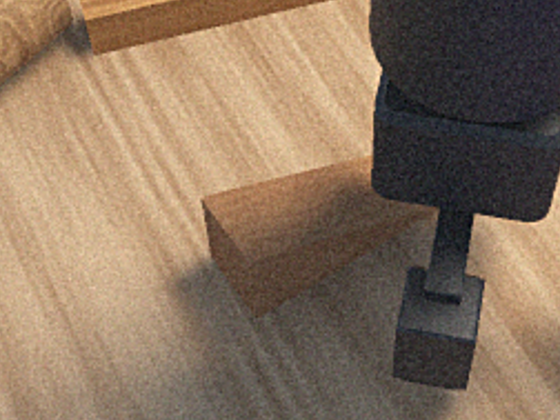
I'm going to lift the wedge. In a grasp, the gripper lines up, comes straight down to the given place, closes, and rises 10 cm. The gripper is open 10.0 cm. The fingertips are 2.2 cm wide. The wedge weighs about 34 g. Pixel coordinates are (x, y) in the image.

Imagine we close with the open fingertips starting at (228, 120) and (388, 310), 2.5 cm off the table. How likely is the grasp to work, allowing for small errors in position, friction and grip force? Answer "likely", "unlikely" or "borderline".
likely
